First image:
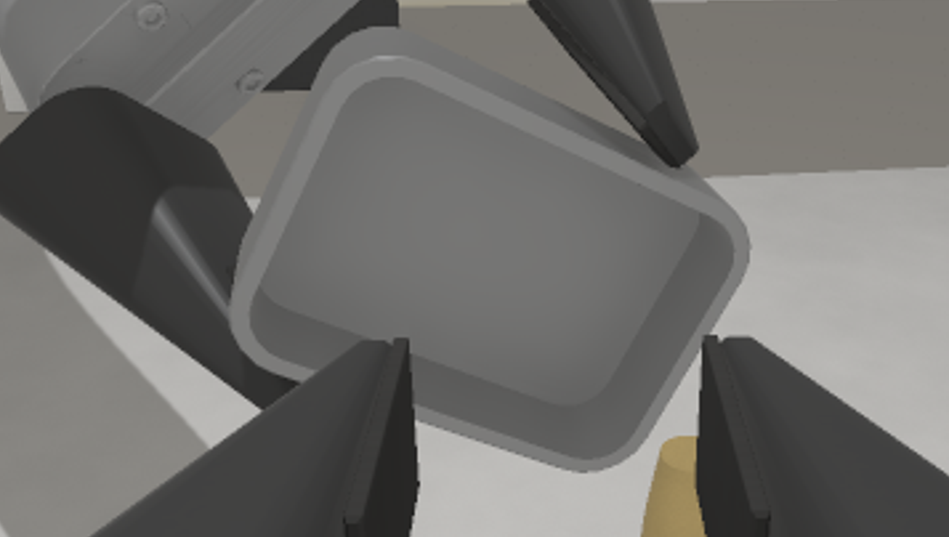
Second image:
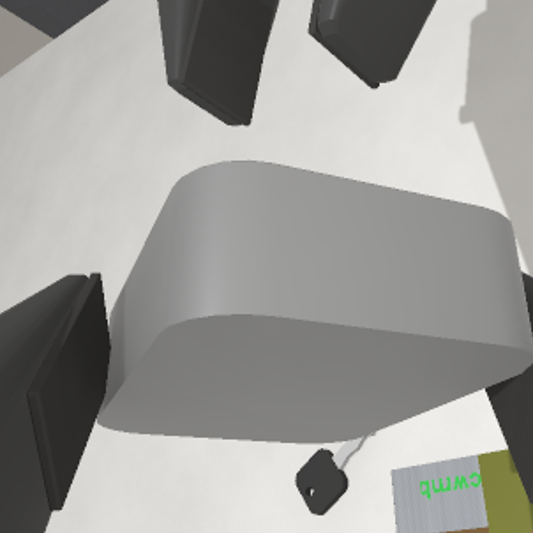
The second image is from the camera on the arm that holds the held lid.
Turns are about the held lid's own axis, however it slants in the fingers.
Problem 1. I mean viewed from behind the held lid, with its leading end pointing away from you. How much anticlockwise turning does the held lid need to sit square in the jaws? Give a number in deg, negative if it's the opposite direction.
22
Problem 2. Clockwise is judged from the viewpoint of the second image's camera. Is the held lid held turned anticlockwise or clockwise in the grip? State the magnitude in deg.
22° clockwise
